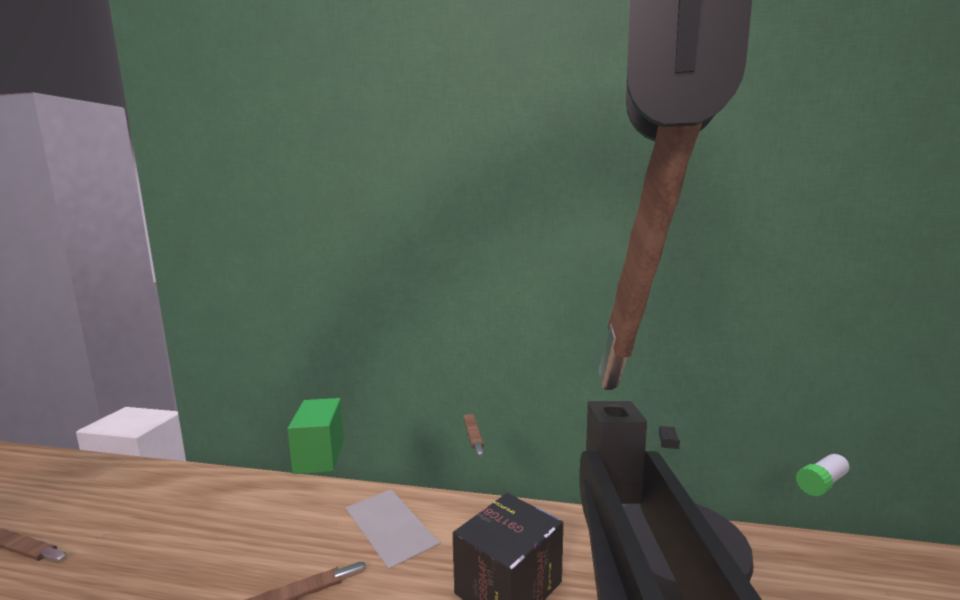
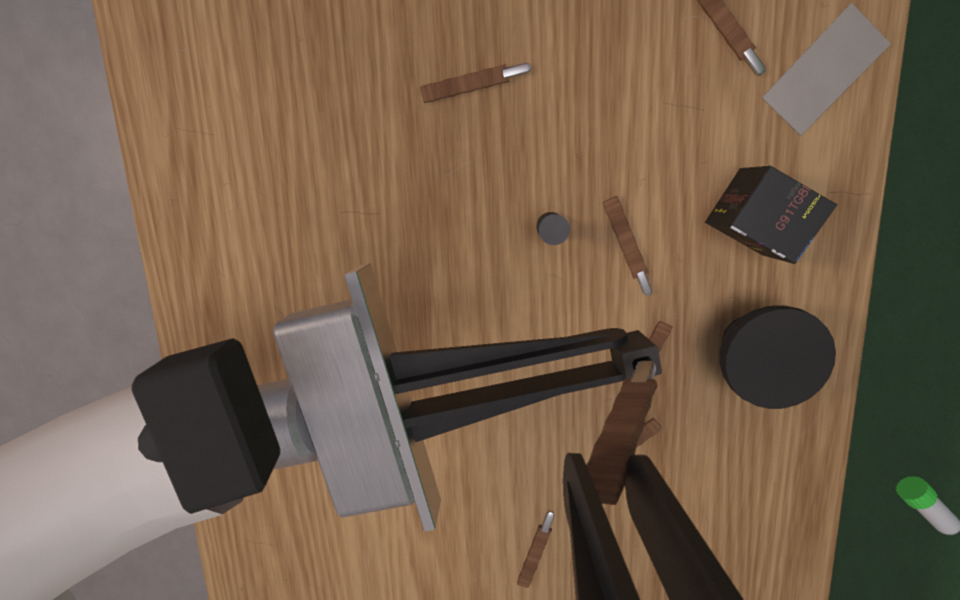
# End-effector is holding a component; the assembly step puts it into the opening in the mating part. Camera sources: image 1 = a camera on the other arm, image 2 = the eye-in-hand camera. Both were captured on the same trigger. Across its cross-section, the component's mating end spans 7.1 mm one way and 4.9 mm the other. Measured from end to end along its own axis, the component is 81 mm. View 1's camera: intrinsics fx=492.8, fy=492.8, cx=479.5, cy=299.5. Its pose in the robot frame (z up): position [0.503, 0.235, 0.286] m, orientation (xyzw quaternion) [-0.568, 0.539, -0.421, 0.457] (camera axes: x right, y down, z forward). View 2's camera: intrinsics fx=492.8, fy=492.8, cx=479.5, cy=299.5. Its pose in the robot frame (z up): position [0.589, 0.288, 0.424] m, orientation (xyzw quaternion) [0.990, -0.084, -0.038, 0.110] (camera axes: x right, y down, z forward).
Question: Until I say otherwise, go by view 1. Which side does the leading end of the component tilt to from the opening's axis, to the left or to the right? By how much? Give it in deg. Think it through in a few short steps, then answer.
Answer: Leading end at (607, 384)
50 mm back along its center line: (650, 227)
If it were straight, that would be at (615, 201)
The difference has a component of 34.0 px to the right
At about 4.36 px/mm, that's 34.0 / 4.36 = 7.8 mm
Its tail end leans asin(7.8 / 50) = 9° that way, so its leading end points to the left
Answer: left, 9°

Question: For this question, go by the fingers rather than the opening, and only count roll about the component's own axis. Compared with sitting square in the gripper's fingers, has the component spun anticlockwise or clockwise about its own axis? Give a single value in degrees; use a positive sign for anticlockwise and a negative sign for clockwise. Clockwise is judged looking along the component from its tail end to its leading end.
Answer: +18

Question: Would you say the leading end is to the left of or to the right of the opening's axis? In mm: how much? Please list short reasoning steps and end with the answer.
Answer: Leading end at (607, 384), opening at (616, 410)
Gap along the axis ≈ 7.8 mm
Pushed straight in, it lands at (605, 410)
Its miss has a component of 10.2 px to the left
Scale that way ≈ 3.68 px/mm
Offset = 10.2 / 3.68 = 2.8 mm
Answer: left, 2.8 mm

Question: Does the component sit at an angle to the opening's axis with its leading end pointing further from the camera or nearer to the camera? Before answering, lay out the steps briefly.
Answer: If it were straight, the component would be seen about 71° from end-on
It's seen about 44° from end-on
Its tail end leans 71 - 44 = 27° nearer to the camera, so its leading end points further from the camera
Answer: further

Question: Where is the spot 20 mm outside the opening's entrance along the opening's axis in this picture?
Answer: (619, 341)

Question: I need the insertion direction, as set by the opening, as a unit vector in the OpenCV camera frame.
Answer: [0.00, 0.99, 0.17]

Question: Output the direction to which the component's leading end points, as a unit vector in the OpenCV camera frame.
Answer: [-0.03, 0.78, 0.62]

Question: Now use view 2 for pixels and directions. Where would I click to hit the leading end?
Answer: (647, 364)

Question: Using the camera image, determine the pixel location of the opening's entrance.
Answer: (642, 364)

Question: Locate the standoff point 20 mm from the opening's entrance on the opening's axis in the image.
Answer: (659, 382)

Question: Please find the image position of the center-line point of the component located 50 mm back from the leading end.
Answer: (620, 432)

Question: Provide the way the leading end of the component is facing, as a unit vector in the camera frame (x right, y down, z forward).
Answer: [0.45, -0.33, 0.83]

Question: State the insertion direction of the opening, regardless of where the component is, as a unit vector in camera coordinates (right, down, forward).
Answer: [-0.01, -0.22, 0.97]

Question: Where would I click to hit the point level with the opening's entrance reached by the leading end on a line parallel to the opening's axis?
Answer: (641, 357)

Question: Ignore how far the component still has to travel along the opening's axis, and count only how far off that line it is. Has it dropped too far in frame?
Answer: No

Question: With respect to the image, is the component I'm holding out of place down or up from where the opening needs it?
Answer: up

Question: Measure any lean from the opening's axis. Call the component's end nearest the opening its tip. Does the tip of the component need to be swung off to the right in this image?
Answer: No.

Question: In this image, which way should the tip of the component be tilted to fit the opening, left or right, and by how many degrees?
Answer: Left, 27 degrees
